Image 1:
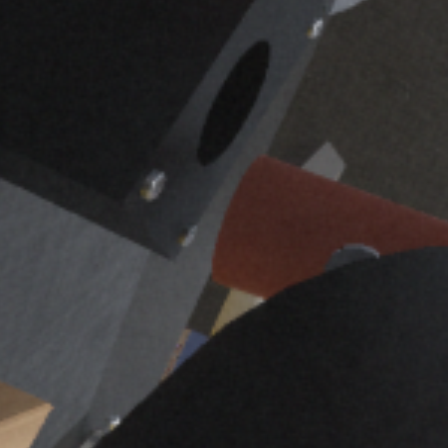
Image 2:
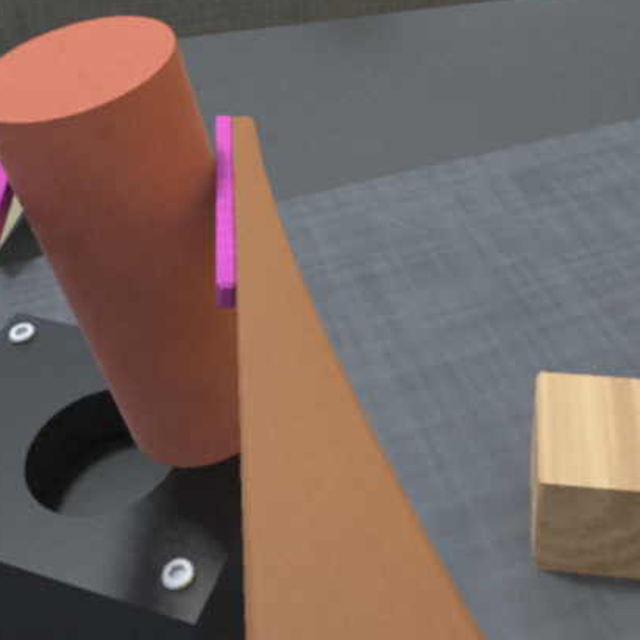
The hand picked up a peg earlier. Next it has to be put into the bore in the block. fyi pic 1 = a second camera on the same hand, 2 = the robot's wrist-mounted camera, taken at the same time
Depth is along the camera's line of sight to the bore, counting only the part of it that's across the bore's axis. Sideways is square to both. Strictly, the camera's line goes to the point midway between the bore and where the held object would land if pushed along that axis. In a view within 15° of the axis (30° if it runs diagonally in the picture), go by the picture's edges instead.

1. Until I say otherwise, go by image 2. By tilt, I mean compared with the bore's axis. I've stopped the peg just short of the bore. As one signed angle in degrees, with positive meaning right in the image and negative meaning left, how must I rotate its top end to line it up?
7.3°

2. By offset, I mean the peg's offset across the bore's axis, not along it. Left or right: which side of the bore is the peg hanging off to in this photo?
right

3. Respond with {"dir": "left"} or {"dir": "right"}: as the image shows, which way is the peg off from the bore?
{"dir": "right"}

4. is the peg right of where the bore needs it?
yes
